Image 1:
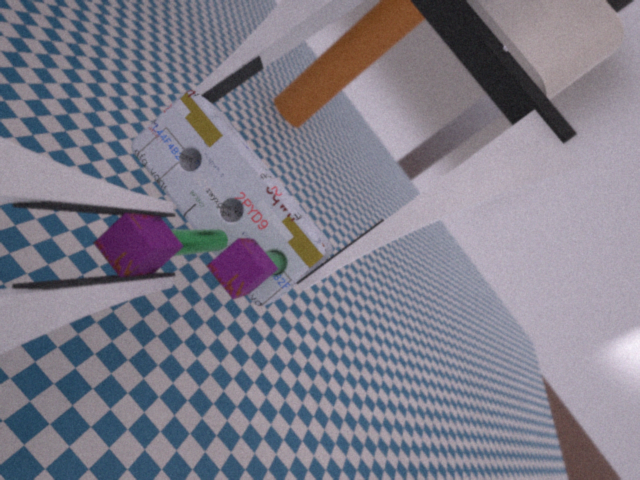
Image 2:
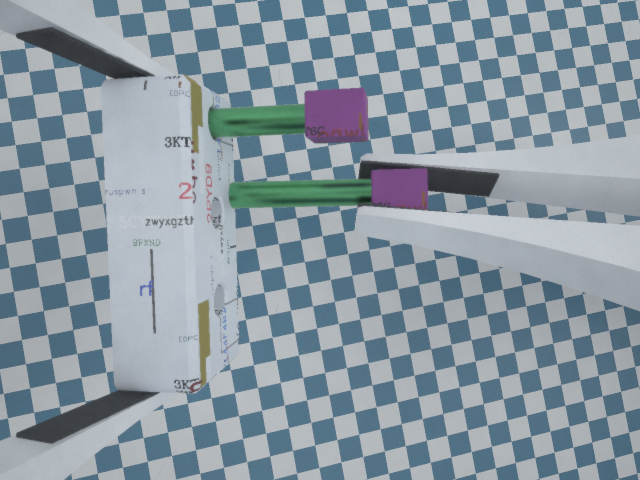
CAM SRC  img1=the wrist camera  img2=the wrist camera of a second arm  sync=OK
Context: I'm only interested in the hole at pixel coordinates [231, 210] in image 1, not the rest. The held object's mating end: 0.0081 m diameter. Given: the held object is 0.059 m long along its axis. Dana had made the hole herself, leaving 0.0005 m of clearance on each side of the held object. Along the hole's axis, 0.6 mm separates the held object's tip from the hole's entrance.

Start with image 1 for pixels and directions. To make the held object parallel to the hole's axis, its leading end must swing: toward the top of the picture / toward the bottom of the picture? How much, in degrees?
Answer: 2 degrees down
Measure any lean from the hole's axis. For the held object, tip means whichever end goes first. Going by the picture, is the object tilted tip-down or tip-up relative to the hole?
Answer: tip-up
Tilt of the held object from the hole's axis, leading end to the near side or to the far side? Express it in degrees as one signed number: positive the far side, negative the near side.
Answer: -2
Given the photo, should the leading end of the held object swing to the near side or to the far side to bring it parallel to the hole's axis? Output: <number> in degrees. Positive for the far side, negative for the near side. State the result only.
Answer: 2
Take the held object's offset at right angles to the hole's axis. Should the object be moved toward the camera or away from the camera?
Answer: toward the camera
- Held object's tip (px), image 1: (217, 240)
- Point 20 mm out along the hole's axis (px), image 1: (210, 205)
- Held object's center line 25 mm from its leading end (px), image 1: (186, 241)
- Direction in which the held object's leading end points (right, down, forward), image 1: [0.17, -0.01, 0.98]
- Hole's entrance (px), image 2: (218, 212)
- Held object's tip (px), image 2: (232, 195)
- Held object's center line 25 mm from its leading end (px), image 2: (312, 193)
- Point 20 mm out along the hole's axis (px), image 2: (285, 211)
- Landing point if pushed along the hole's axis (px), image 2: (231, 195)
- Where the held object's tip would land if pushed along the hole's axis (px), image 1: (218, 240)
